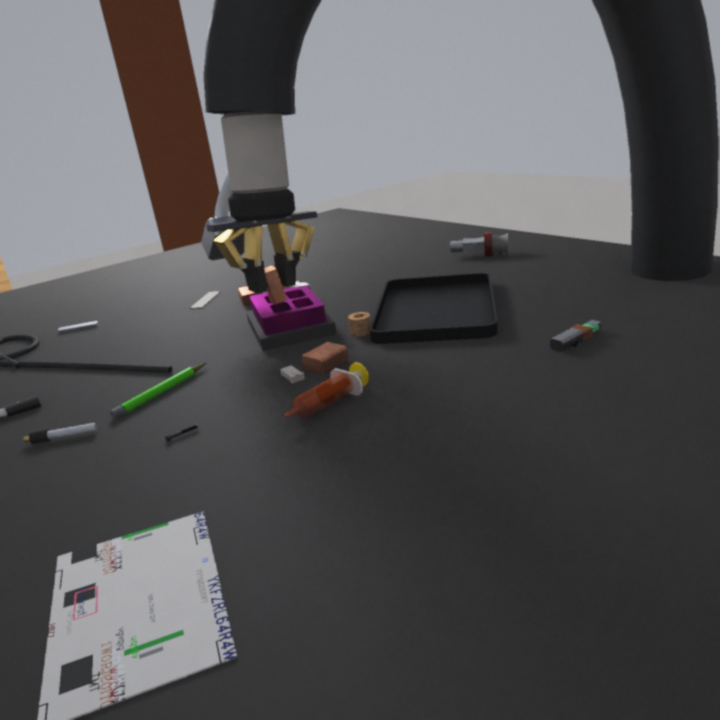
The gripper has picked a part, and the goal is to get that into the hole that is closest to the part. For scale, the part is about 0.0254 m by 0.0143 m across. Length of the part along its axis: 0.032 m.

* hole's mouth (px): [280, 307]
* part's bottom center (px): [278, 300]
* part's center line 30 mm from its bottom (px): [268, 271]
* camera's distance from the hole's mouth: 61.7 cm
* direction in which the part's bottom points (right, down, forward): [0.29, 0.88, 0.36]
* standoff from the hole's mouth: 5.9 mm
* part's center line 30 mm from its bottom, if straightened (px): [273, 271]
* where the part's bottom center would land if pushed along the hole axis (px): [279, 306]
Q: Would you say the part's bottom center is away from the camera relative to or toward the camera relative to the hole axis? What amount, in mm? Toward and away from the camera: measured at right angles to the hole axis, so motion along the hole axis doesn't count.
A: Hard to tell from this view: somewhere between 1.0 mm away and 15.0 mm away. I'd look again from closer, or from another side.
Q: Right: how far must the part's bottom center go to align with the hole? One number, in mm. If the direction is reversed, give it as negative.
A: 0.7
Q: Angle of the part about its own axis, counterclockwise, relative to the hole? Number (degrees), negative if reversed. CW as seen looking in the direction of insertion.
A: 1
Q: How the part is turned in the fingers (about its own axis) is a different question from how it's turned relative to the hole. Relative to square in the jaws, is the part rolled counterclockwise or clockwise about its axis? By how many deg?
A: clockwise, 18°
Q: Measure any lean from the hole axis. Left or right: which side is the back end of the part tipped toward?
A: Left
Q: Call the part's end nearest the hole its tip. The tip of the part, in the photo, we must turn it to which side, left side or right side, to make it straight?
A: left
